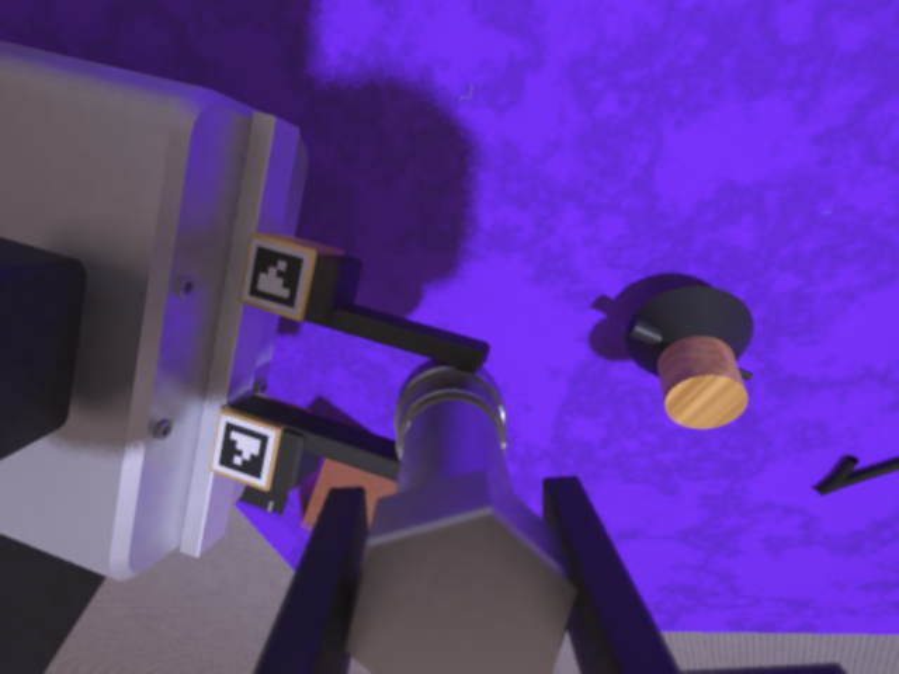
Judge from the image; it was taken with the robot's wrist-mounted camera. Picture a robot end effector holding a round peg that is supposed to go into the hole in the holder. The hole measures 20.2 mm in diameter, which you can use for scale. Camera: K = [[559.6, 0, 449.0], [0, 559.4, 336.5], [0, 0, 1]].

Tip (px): (451, 446)
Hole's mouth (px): (451, 443)
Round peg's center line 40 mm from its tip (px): (458, 579)
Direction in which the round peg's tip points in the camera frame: [-0.01, -0.21, 0.98]
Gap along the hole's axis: 11 mm
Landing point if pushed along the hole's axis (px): (450, 425)

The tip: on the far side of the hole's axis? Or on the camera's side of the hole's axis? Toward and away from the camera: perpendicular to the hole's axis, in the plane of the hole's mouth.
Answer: Camera's side

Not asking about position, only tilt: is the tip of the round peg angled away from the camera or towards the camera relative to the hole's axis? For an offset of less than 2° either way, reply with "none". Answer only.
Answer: none
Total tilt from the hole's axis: 0.2°
